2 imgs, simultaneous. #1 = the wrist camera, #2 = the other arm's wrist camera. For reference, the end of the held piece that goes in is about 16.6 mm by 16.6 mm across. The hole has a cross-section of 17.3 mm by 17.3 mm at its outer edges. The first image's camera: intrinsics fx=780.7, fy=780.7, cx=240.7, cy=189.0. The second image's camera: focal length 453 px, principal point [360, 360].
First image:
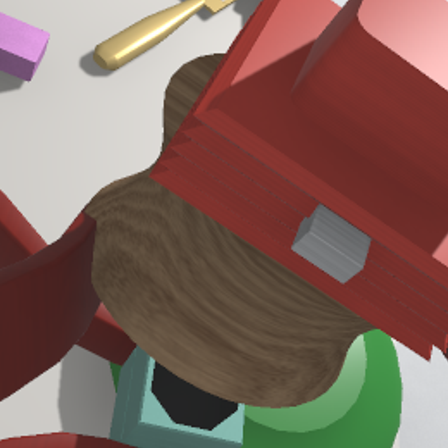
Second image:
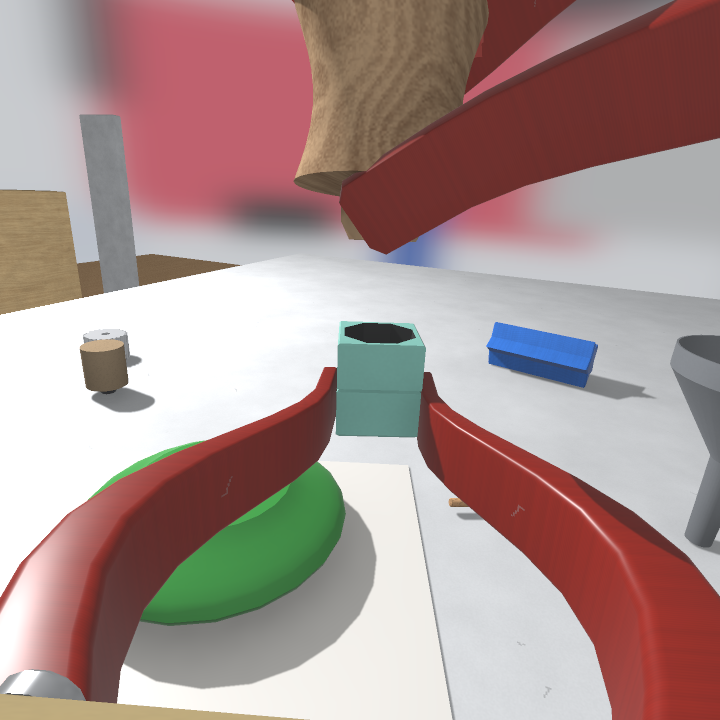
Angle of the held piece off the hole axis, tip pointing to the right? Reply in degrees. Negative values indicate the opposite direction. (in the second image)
0

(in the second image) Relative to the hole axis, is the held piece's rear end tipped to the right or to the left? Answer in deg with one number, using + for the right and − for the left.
0

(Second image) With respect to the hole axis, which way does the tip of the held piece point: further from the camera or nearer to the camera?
nearer

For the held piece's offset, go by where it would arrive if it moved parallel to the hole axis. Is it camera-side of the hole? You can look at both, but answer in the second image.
Yes.

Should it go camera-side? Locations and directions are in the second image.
No.
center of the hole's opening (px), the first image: [196, 382]
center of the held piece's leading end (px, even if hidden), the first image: [192, 312]
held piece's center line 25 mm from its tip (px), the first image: [268, 239]
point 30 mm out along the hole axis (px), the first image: [260, 312]
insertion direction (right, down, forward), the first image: [-0.38, 0.56, 0.74]
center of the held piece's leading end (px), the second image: [382, 240]
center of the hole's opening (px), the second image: [379, 332]
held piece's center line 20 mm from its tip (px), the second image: [387, 137]
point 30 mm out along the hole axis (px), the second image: [386, 204]
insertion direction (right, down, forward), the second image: [-0.04, 0.94, 0.34]
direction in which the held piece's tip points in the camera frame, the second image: [-0.04, 0.97, 0.25]
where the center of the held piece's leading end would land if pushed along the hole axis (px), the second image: [377, 344]
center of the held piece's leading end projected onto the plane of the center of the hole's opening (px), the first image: [150, 366]

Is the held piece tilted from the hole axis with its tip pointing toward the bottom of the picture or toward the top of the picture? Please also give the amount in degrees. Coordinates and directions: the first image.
0°
